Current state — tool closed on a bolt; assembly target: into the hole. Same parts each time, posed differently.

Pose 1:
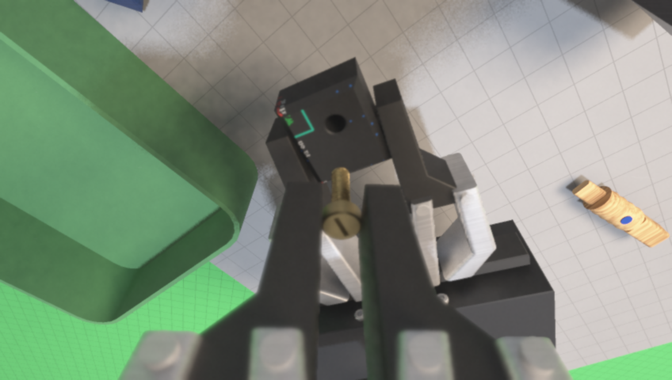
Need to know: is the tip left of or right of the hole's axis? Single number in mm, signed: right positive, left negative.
1.2

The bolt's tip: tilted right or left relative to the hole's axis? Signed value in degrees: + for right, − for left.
0

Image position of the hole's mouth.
(335, 124)

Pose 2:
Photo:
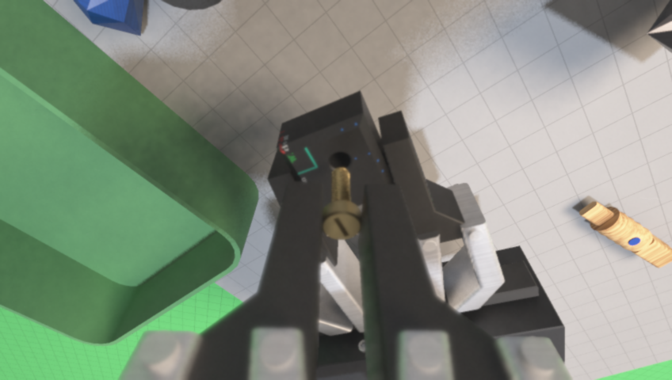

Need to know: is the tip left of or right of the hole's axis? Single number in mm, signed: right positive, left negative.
0.0

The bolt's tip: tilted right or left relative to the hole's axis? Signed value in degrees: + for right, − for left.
0

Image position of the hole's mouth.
(340, 161)

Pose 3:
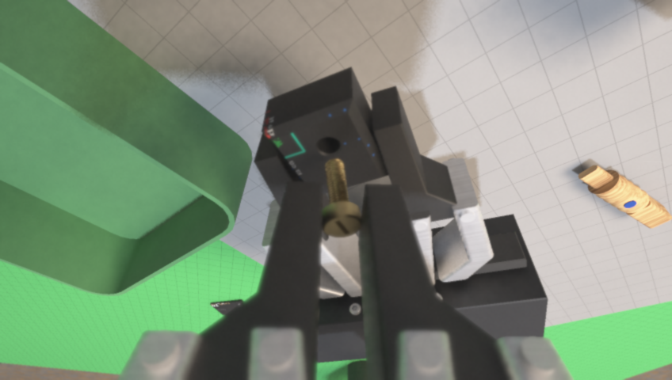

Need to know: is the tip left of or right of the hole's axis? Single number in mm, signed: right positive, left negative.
1.6

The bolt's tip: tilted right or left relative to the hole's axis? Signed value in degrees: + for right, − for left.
-6

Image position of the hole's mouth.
(328, 146)

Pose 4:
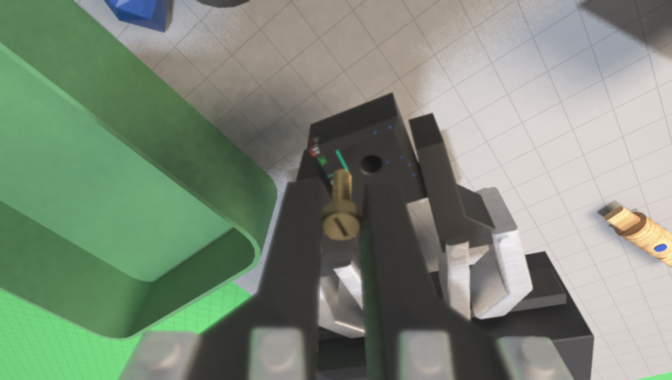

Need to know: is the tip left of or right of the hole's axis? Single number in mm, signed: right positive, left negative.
-8.3

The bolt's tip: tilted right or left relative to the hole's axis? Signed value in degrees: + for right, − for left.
0

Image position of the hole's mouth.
(371, 165)

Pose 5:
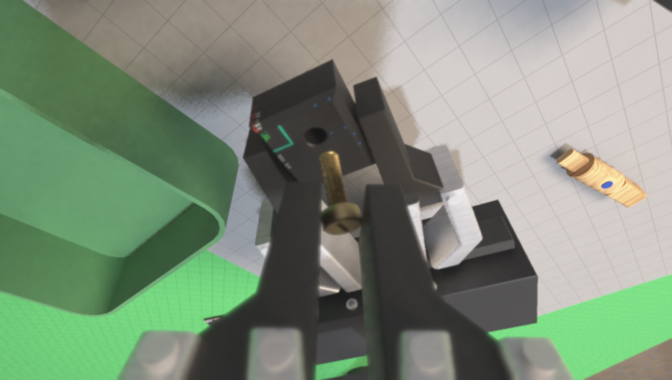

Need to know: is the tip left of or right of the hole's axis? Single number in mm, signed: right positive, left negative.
3.0

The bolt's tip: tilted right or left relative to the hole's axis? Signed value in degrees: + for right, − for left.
-6

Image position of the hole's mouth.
(315, 137)

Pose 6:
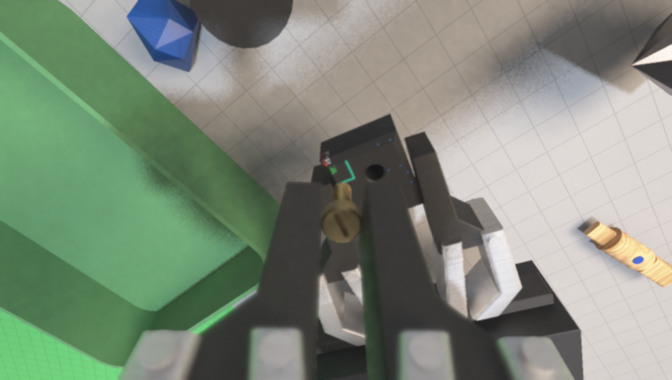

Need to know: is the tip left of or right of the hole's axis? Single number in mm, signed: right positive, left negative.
-10.5

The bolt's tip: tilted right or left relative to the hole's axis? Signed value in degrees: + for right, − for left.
1

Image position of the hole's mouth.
(375, 173)

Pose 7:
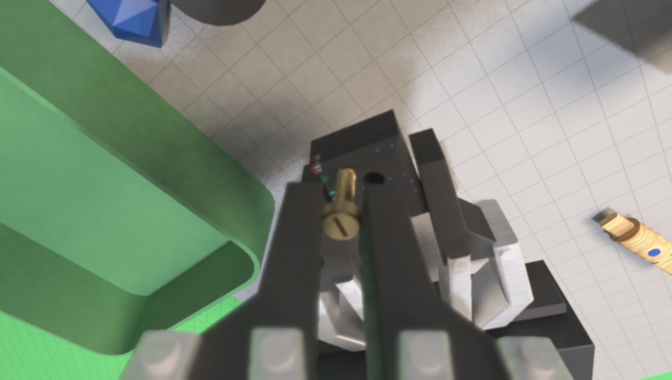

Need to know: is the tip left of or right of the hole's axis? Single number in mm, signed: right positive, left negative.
-7.3

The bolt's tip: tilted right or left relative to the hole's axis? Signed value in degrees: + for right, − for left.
5

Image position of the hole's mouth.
(373, 182)

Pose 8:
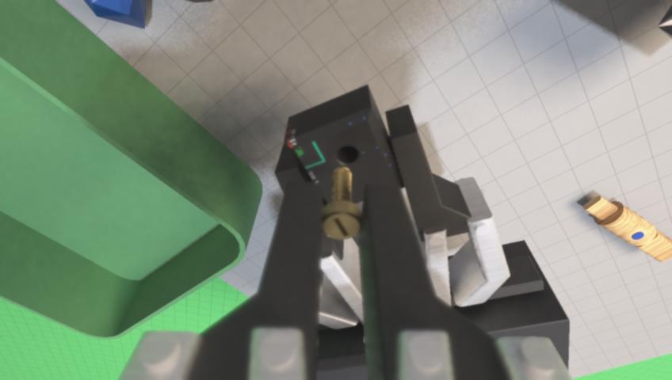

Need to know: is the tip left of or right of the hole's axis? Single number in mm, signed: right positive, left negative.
-1.8

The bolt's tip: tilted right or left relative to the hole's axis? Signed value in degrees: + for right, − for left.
2

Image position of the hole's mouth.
(347, 156)
